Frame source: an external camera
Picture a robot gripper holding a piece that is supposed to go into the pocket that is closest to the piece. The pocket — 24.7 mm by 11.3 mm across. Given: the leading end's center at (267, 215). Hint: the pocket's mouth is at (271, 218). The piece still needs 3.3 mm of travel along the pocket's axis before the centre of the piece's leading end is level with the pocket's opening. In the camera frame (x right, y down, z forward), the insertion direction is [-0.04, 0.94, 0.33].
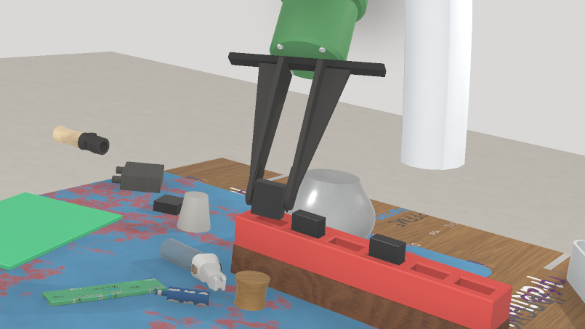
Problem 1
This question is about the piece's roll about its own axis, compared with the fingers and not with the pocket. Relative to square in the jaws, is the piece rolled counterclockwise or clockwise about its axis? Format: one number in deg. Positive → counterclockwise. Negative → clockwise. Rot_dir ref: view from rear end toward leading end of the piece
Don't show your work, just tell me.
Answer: 0
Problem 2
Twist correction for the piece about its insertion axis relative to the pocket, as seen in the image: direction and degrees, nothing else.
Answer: clockwise 18°
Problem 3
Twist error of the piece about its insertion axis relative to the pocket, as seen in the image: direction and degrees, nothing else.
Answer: counterclockwise 18°
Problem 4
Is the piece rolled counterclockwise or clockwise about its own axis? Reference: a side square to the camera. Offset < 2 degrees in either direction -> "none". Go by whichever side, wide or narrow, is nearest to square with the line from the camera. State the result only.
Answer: Clockwise
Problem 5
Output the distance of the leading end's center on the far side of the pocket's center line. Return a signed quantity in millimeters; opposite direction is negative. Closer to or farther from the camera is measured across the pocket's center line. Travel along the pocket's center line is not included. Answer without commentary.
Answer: -1
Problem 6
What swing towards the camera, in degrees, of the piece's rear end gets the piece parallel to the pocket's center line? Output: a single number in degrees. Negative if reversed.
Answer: 4
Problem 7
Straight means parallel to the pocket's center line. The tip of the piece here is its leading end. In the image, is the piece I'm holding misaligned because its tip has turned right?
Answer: No
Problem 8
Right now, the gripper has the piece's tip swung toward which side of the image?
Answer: Left
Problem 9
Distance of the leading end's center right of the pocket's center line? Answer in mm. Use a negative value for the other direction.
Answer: -4
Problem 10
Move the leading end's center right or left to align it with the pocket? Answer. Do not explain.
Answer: Right
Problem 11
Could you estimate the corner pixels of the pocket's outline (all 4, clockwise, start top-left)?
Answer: (253, 216), (263, 212), (290, 221), (280, 225)
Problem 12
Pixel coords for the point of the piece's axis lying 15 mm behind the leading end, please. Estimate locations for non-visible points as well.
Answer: (269, 195)
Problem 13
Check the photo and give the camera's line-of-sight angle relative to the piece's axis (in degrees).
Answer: 71
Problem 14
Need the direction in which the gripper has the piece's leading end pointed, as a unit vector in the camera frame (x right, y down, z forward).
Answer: [-0.13, 0.96, 0.26]
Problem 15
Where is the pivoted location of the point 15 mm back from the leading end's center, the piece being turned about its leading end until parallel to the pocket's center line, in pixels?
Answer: (267, 196)
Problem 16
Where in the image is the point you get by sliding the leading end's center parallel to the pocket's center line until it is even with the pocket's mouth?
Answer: (267, 219)
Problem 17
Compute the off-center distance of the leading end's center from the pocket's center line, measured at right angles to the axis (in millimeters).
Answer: 4
